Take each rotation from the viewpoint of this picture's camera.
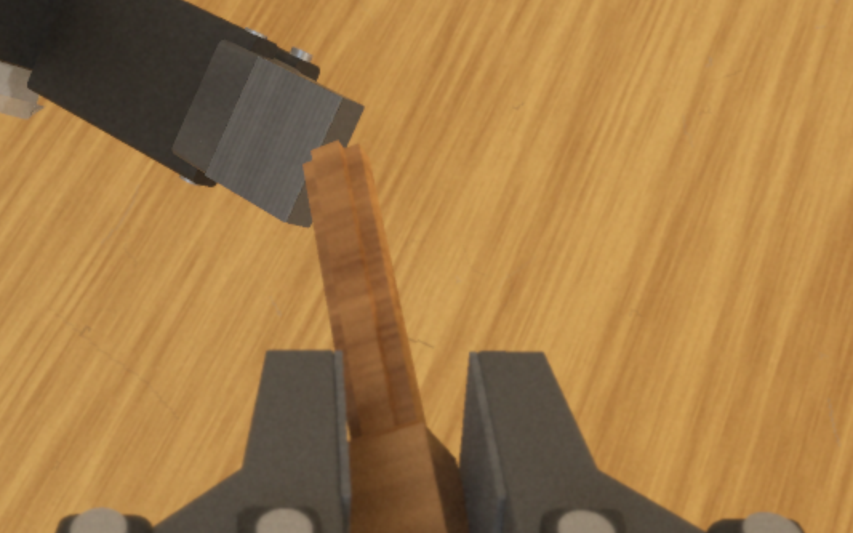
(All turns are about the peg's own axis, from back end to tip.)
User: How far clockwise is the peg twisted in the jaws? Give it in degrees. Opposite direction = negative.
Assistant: -25
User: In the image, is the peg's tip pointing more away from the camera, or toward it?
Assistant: Away
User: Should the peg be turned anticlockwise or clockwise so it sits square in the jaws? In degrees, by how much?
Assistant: Clockwise, 25°
